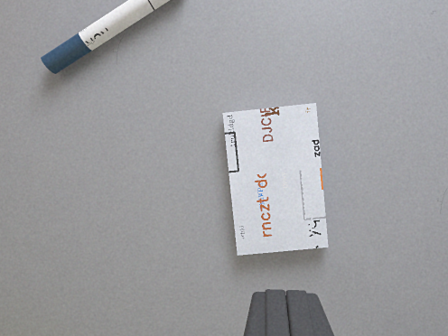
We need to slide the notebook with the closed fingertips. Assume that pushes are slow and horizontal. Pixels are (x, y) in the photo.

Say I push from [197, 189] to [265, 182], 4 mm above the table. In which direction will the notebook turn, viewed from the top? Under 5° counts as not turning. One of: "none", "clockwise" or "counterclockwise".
none
